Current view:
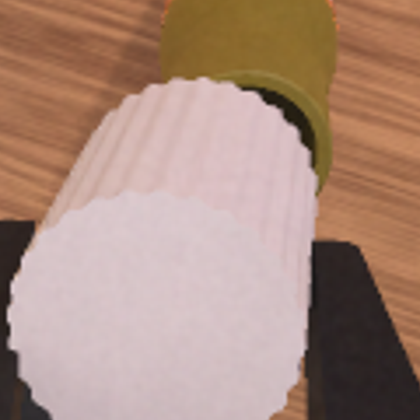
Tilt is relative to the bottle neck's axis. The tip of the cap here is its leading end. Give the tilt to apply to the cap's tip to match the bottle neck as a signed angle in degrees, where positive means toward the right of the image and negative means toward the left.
-3°

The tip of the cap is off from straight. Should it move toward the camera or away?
toward

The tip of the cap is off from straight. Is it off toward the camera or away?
away

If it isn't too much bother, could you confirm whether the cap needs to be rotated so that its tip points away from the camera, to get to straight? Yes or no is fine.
No

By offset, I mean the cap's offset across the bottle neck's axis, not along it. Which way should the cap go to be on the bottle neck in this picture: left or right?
right

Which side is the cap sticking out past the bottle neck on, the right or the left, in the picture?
left

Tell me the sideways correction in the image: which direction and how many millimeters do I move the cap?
Right, 4.3 mm
